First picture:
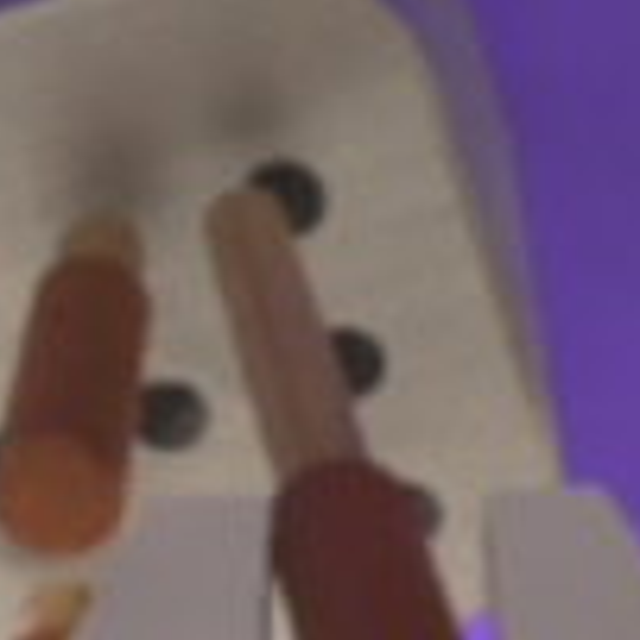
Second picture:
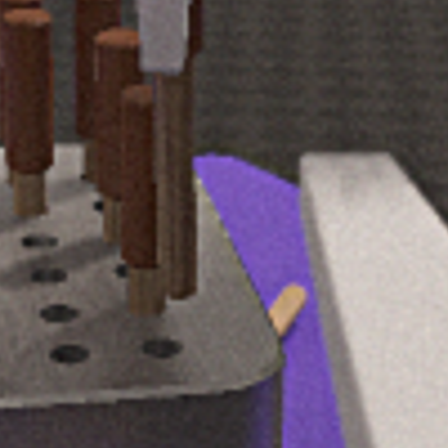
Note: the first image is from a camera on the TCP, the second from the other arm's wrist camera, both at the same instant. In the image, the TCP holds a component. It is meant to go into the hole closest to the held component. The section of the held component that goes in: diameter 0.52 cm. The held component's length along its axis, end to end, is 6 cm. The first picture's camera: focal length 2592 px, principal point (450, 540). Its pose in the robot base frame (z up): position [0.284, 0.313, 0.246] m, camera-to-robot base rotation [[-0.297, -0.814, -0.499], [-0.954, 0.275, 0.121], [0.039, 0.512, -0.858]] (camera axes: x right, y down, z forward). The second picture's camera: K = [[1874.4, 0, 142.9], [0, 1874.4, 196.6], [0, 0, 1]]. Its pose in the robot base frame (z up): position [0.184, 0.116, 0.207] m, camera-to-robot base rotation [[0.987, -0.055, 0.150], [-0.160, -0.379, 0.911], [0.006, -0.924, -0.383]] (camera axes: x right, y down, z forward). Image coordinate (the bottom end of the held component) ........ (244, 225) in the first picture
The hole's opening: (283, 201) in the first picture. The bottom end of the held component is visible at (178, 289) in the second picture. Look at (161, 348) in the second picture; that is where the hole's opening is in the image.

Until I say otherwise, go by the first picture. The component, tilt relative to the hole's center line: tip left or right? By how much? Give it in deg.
left, 9 degrees

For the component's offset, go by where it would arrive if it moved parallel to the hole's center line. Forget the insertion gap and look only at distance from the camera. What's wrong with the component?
Too close to the camera.

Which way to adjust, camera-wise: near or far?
Far.
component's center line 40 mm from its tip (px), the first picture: (352, 562)
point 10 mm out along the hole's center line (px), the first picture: (280, 266)
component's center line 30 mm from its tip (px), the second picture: (173, 91)
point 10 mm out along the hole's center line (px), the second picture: (162, 280)
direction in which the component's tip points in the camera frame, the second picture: [0.03, 0.85, 0.52]
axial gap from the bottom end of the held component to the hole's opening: 7.9 mm
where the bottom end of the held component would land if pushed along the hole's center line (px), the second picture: (177, 341)
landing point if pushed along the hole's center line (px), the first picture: (248, 175)
